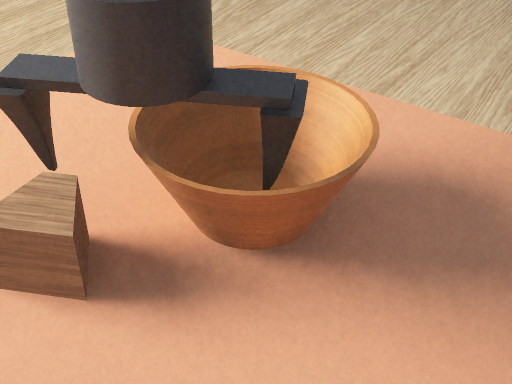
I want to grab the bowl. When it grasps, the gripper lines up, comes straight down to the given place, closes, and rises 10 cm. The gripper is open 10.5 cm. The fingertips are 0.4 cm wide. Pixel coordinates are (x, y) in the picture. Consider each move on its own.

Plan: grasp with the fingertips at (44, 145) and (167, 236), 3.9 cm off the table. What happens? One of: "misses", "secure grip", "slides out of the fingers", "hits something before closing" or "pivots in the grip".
misses

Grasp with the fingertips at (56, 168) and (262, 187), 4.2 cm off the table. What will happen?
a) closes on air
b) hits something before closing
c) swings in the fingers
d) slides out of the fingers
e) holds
c
